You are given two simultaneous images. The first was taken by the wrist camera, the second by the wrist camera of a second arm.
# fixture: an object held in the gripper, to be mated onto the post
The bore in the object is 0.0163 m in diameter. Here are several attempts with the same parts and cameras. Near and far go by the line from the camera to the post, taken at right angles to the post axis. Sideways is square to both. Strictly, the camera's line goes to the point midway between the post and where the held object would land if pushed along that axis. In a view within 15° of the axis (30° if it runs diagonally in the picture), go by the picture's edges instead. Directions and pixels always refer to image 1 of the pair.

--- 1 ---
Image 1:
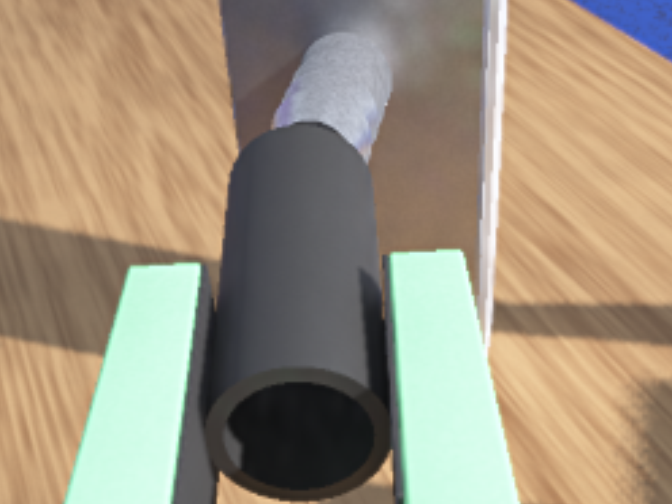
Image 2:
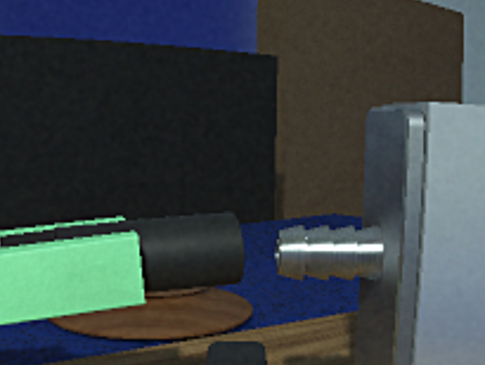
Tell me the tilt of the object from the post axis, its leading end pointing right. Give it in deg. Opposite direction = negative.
-11.4

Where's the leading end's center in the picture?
(300, 191)

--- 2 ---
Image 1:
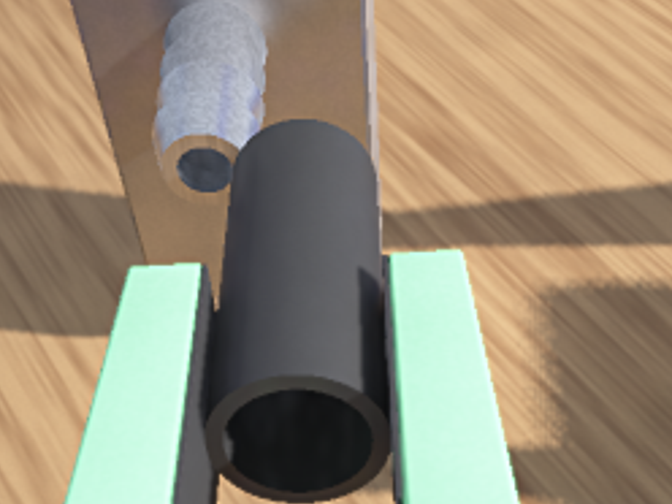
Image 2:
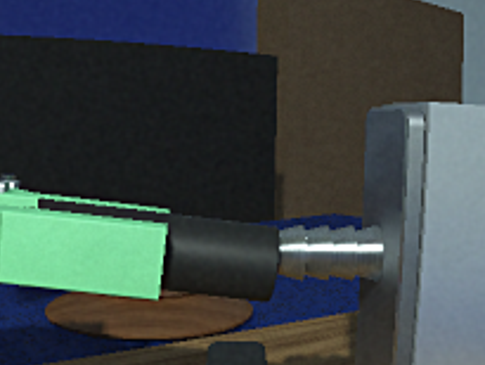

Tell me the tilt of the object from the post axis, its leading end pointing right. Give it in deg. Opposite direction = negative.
1.1

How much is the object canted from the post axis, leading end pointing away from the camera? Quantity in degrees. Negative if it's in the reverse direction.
6.7

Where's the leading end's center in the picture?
(304, 184)

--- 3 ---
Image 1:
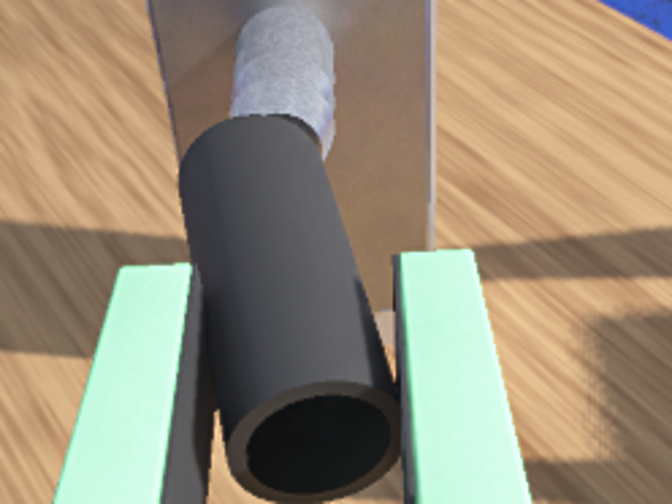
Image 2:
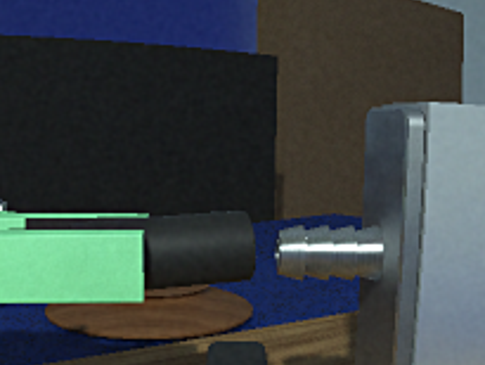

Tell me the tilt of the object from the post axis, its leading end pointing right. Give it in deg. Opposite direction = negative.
-11.2

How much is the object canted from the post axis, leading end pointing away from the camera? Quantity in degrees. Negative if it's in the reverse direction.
-1.3

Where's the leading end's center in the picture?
(251, 179)

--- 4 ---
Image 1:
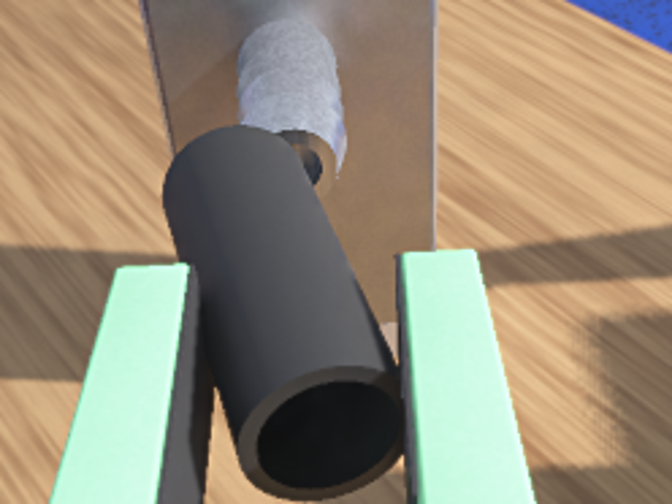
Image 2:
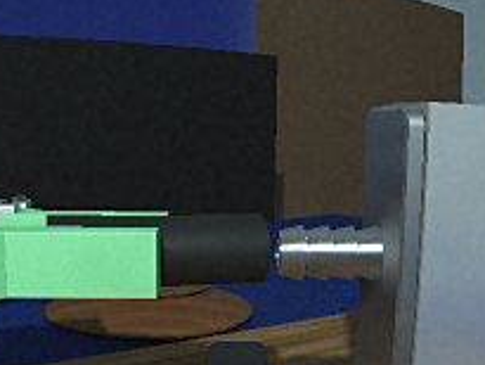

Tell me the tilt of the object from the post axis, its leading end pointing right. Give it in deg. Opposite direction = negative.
-11.7

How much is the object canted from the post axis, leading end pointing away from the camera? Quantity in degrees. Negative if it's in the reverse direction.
0.9

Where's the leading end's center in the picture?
(234, 191)

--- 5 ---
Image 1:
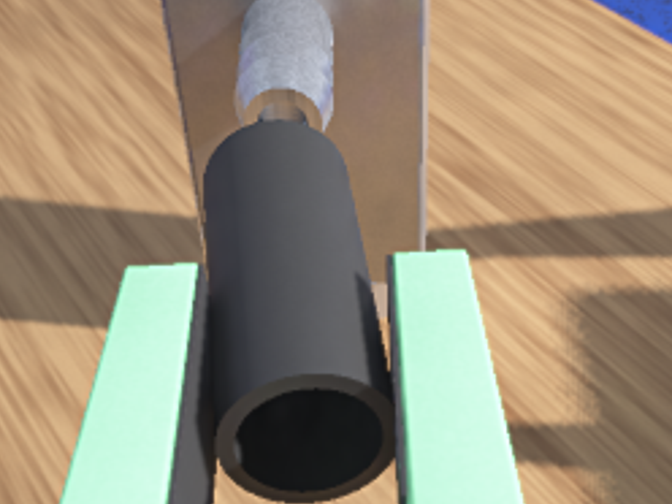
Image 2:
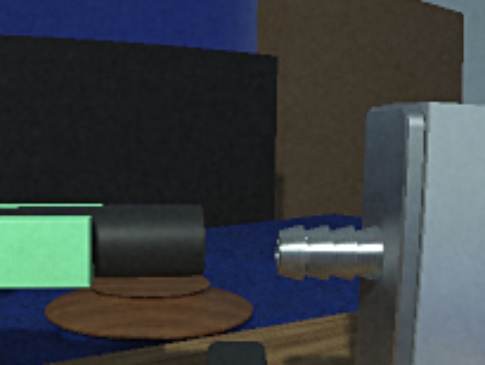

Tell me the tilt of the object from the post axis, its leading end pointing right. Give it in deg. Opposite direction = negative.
-5.9

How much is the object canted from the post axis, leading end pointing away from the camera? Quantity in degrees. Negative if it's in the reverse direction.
0.6

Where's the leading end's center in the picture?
(276, 185)

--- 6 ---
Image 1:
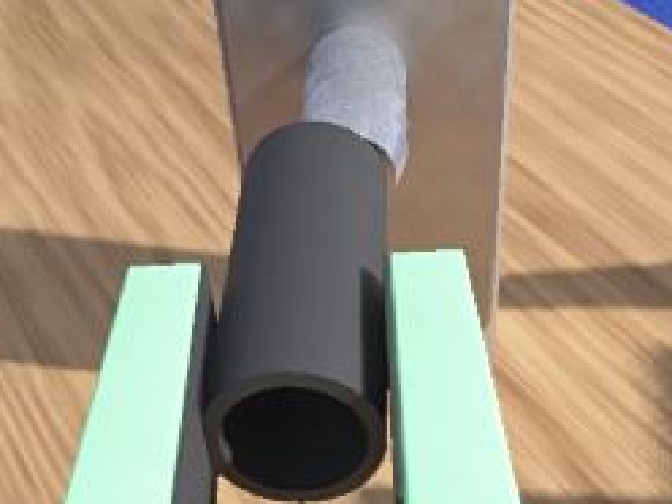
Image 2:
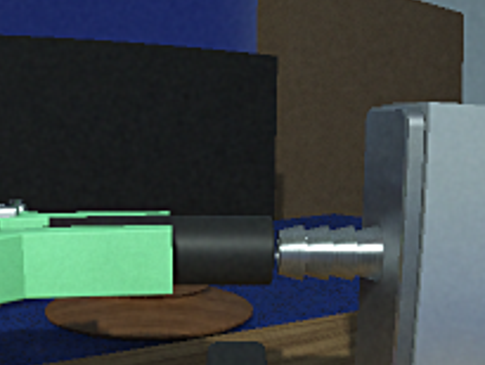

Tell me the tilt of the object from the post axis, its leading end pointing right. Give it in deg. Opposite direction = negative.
0.0

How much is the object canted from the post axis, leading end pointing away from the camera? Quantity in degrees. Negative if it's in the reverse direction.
0.0

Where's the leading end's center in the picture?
(315, 186)
